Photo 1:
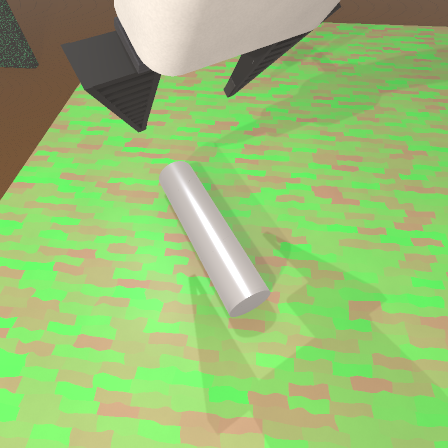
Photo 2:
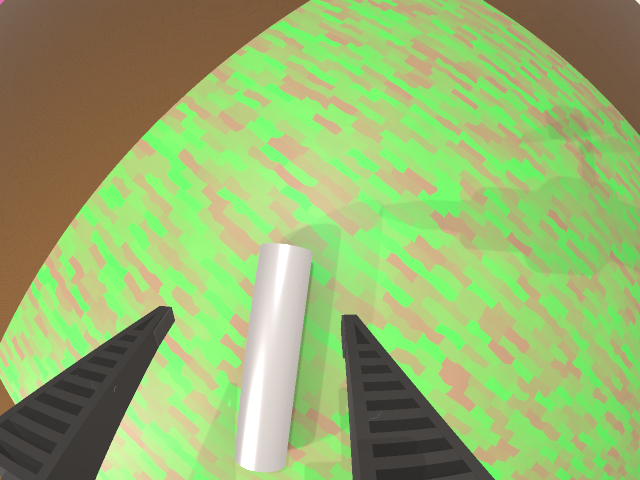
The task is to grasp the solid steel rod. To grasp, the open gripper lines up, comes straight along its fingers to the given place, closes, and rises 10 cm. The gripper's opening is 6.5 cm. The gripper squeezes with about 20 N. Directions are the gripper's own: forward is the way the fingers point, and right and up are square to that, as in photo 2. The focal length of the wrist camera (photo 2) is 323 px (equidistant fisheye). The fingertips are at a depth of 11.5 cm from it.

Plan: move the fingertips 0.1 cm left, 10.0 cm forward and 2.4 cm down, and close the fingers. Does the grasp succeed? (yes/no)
no

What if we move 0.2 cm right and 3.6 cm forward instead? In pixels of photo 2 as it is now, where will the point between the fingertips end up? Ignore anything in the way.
(270, 274)

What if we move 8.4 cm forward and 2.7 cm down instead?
(281, 276)

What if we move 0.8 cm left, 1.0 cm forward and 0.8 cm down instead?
(239, 319)

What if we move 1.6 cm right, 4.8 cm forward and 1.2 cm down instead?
(303, 284)
